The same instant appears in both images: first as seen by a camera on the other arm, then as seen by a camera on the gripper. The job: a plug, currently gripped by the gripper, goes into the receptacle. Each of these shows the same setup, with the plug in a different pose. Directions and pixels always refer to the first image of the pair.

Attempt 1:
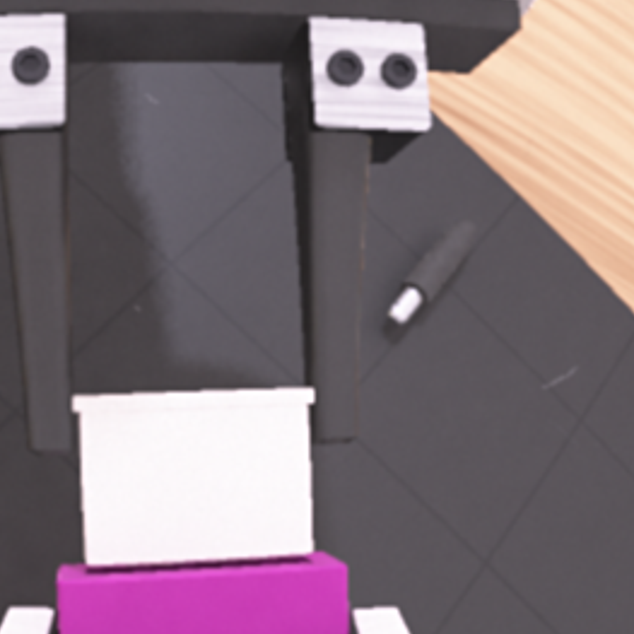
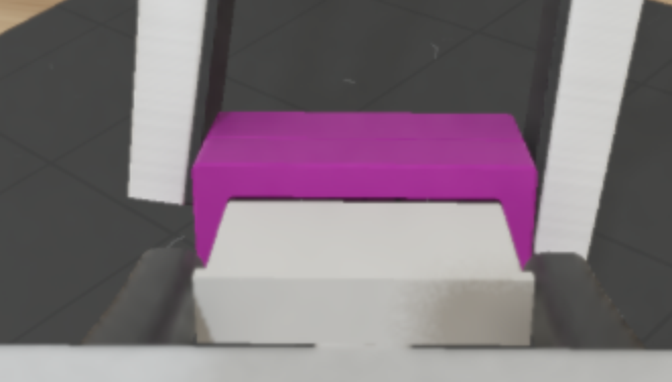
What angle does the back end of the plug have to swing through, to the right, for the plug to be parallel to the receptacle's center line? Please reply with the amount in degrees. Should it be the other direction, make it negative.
0.0

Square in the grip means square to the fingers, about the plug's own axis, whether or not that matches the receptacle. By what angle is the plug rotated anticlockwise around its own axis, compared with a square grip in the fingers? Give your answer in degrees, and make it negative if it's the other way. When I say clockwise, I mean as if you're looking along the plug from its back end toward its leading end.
0.0

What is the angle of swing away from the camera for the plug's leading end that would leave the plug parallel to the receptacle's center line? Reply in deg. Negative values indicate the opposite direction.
0.0
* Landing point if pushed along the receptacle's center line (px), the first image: (198, 565)
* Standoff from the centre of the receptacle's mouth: 1.2 mm

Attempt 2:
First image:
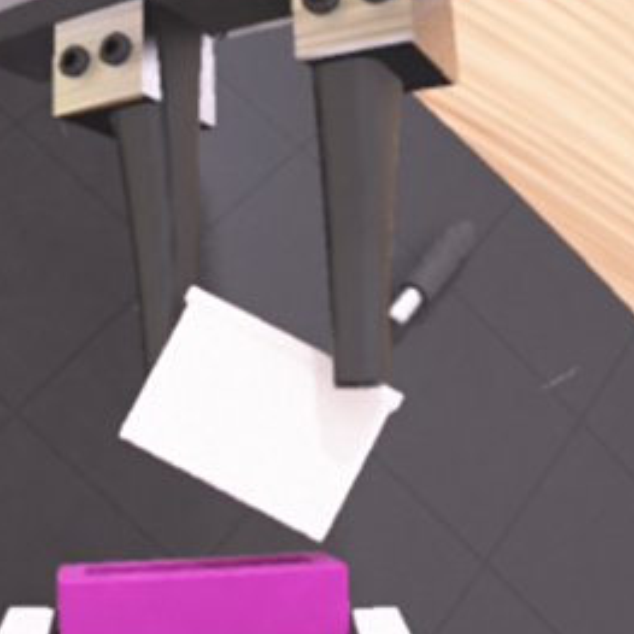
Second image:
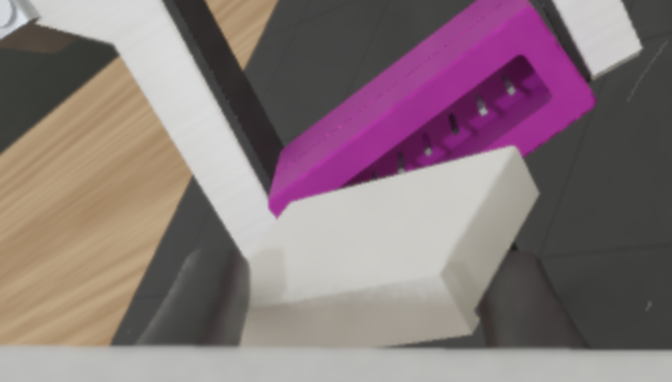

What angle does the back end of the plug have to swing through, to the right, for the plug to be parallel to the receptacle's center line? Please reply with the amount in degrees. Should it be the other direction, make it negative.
-30.0

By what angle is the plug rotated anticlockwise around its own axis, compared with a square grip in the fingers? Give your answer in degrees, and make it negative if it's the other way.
31.0

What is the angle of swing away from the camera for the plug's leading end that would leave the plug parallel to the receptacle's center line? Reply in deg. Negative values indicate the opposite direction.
3.2
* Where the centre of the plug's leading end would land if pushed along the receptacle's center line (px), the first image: (223, 564)
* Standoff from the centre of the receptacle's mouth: 11.1 mm

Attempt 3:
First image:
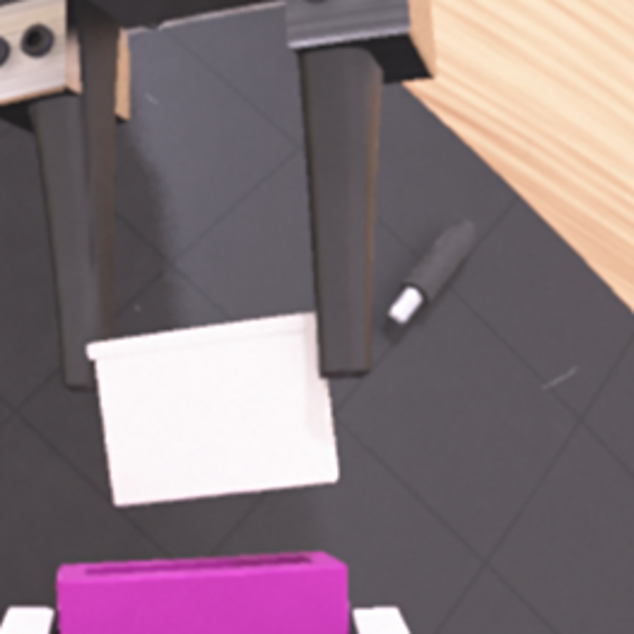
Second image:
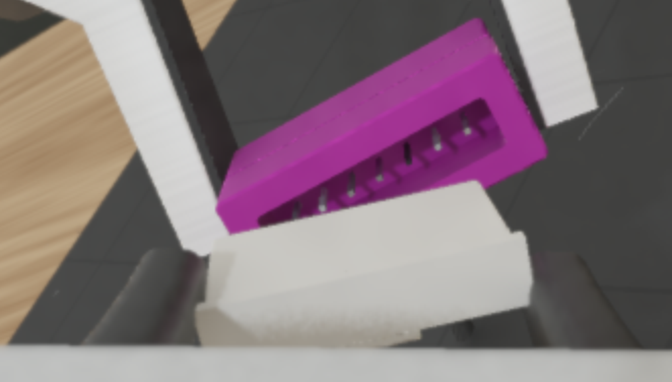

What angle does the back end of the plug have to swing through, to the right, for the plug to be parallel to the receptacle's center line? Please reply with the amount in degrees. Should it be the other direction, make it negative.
5.3

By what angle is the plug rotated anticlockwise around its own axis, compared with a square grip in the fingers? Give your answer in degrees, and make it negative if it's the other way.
12.3

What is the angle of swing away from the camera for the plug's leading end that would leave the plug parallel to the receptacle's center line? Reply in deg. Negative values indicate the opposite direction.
-1.1
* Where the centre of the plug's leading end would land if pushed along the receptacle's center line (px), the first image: (229, 562)
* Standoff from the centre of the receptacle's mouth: 10.5 mm

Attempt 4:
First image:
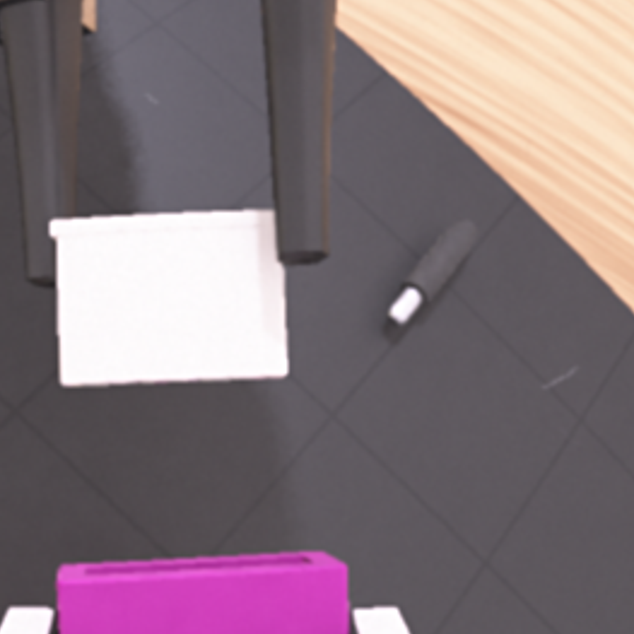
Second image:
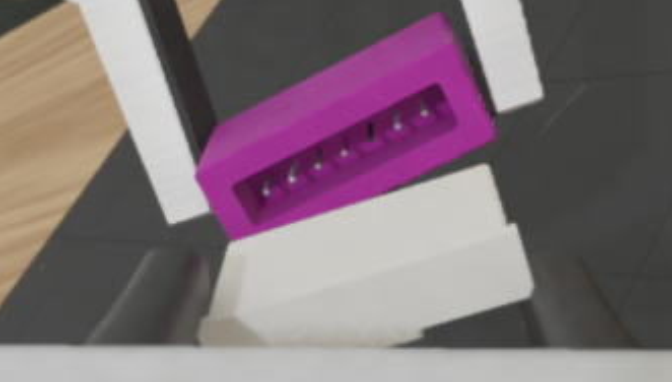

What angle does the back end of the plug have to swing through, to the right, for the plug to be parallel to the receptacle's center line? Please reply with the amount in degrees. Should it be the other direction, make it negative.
0.0

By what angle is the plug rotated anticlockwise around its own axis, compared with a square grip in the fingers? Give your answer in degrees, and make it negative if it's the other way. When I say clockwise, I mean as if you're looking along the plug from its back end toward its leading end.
18.6

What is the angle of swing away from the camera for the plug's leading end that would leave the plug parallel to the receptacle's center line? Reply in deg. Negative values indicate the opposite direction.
0.0
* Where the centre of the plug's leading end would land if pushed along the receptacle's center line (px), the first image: (181, 564)
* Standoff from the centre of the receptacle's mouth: 26.9 mm

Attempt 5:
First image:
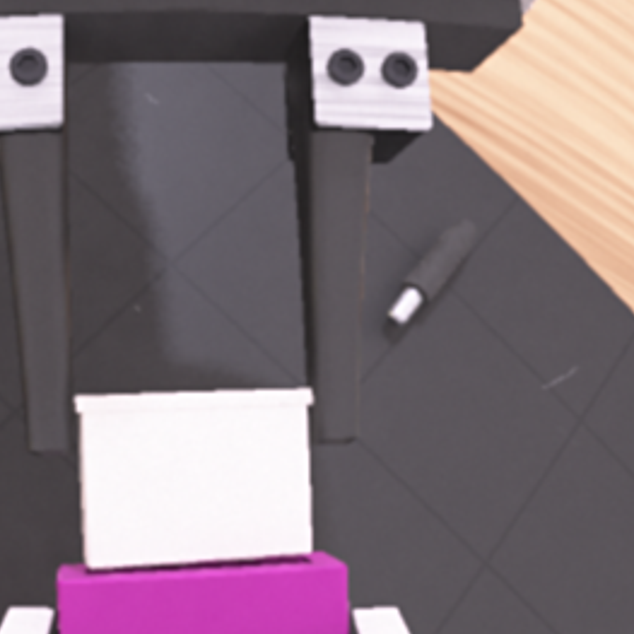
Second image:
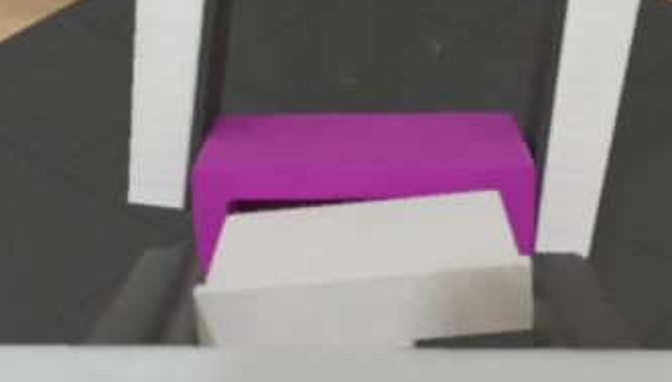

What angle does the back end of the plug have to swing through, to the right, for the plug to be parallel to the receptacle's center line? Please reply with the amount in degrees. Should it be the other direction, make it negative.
0.0

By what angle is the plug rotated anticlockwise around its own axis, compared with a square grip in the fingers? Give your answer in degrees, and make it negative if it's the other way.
6.2

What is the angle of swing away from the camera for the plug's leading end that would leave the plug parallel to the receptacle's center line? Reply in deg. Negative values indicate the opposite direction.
0.0
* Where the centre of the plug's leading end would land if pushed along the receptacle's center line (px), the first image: (198, 565)
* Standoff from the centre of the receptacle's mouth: 1.1 mm

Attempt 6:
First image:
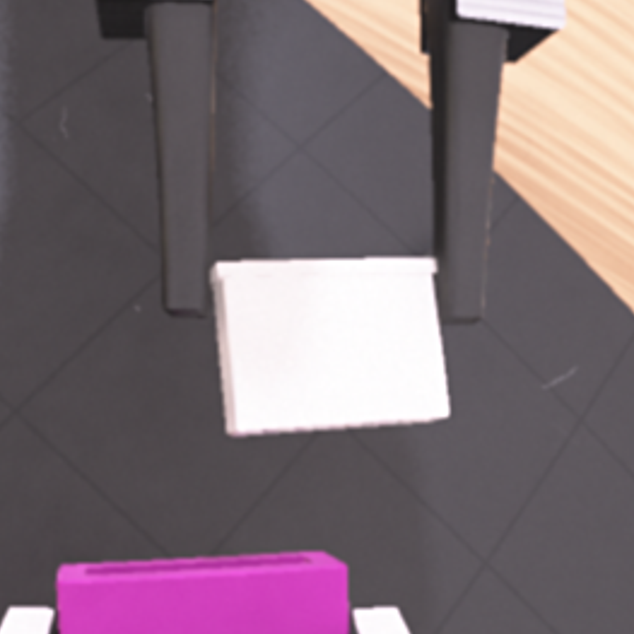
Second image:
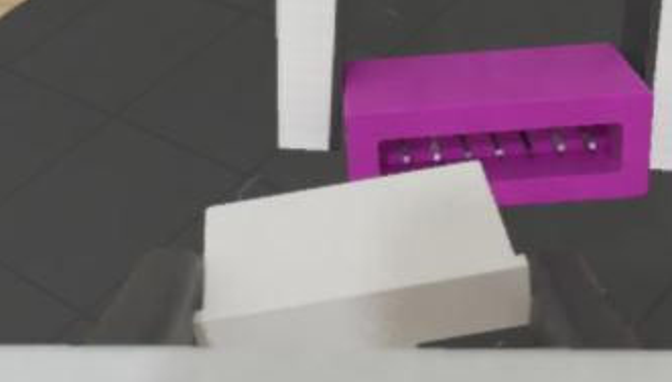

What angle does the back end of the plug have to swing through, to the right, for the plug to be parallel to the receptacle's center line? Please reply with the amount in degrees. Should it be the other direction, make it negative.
3.6

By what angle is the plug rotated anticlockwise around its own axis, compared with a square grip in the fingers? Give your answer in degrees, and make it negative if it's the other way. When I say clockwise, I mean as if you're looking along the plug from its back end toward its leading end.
8.8

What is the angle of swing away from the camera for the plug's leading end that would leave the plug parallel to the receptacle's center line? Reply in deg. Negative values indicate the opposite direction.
5.9
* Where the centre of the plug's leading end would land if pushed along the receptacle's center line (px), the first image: (344, 559)
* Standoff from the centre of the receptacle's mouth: 19.5 mm
